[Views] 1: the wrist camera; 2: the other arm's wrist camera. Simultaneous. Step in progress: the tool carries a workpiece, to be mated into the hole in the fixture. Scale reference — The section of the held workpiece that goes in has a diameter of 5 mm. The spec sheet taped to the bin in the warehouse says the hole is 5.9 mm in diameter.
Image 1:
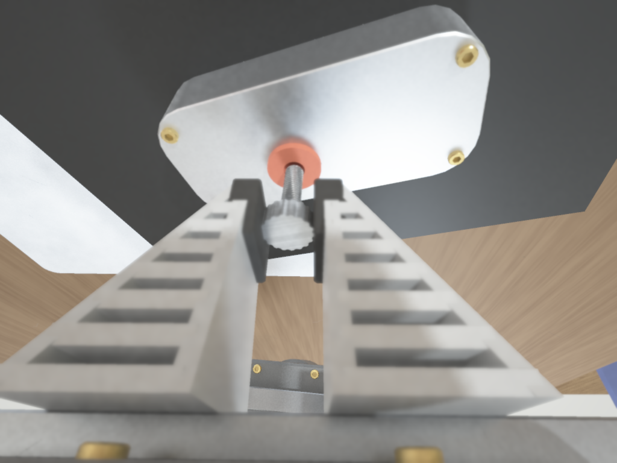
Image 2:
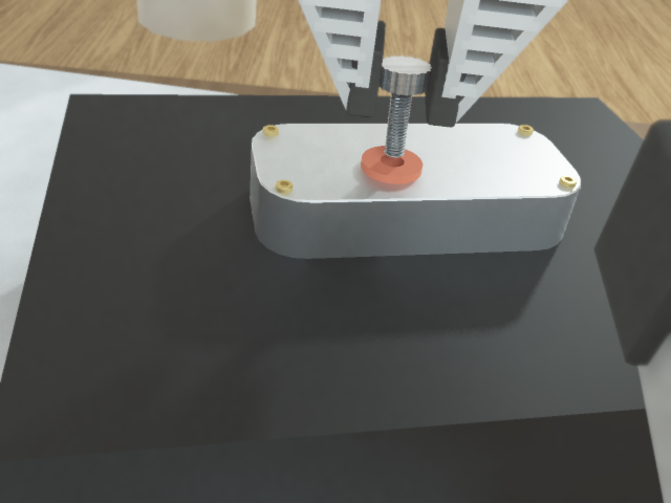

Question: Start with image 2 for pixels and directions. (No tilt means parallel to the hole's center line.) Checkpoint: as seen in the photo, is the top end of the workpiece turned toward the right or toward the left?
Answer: left

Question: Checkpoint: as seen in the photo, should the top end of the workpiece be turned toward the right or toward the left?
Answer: right

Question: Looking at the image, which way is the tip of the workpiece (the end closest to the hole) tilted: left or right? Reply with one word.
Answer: right

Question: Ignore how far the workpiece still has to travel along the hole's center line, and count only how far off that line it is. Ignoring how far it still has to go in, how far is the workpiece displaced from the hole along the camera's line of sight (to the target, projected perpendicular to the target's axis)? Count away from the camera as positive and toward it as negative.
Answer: +0.7 mm

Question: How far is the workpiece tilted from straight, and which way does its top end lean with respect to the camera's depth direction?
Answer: 3.1 degrees, top end away from the camera
